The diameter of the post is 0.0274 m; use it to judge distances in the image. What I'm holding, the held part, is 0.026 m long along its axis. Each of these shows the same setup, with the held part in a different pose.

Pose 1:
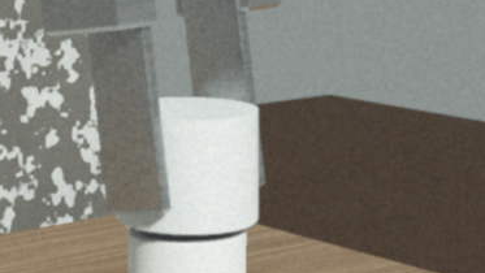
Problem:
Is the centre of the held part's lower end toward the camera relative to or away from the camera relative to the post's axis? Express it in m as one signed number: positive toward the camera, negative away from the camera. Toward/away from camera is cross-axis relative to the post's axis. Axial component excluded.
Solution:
0.0000

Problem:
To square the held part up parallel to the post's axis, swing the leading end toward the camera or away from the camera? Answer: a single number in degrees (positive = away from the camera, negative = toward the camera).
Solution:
0
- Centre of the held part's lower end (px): [186, 218]

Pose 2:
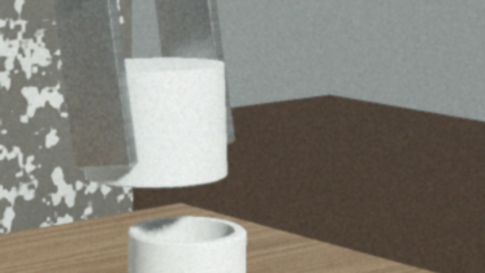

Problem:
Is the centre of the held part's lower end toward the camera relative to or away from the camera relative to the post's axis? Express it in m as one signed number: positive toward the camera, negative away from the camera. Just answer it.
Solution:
0.0007

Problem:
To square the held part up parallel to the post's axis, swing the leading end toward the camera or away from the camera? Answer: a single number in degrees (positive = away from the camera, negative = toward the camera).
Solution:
2
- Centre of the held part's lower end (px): [155, 175]

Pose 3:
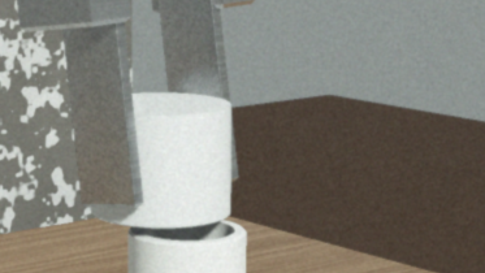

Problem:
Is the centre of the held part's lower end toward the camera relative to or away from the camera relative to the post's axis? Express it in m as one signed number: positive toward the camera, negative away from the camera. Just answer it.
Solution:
-0.0053

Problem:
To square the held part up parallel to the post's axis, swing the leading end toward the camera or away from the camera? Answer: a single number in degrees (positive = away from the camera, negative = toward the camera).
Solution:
0
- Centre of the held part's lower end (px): [160, 212]

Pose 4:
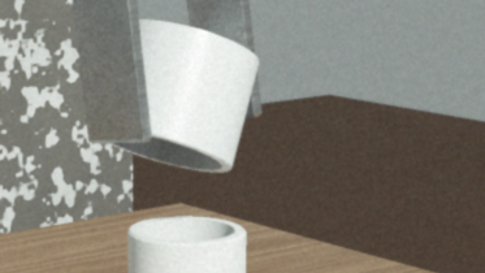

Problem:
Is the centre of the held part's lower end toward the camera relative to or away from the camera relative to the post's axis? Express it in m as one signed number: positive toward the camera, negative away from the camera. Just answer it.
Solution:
0.0045

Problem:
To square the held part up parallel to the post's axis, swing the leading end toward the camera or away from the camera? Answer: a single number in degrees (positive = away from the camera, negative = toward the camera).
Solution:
21
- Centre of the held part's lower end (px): [161, 150]

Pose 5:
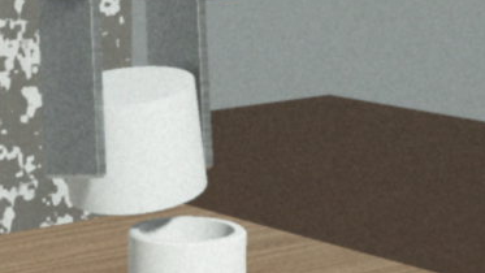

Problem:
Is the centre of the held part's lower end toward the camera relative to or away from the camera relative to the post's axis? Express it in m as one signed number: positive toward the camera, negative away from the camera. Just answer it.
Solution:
-0.0079

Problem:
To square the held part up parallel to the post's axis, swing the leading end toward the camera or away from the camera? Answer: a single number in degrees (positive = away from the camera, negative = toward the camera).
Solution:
-7
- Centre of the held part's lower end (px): [137, 190]

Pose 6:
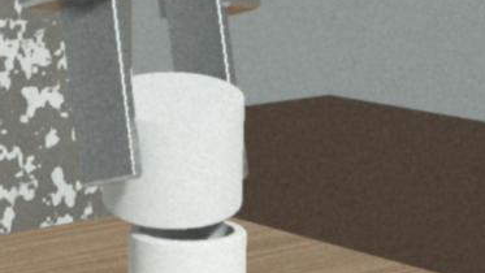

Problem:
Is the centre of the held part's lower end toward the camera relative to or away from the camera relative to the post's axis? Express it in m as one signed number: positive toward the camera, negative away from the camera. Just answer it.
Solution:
-0.0058

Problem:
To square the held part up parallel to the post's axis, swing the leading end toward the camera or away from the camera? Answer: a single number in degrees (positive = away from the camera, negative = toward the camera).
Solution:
-12
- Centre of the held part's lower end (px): [171, 199]

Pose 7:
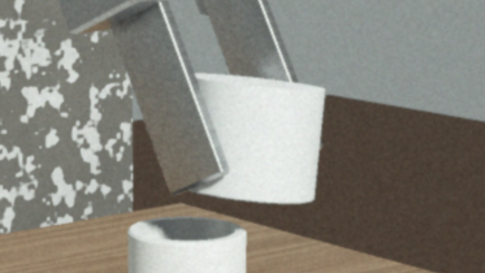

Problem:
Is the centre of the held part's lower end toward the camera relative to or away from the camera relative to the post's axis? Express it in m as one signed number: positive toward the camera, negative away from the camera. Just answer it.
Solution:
-0.0045

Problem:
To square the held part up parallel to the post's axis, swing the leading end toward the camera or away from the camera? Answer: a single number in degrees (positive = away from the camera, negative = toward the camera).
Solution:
5
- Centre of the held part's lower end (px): [243, 191]

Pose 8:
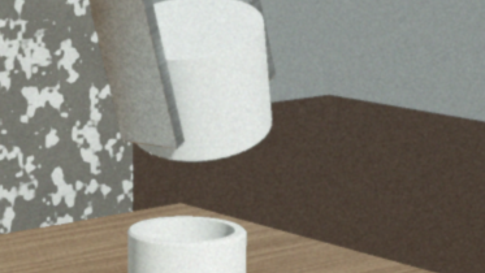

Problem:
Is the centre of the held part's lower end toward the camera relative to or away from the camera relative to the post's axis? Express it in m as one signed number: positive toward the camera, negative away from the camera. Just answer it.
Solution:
-0.0049

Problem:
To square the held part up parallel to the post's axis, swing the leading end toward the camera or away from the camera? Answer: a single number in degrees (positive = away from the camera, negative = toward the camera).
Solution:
-19
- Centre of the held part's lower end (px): [201, 125]
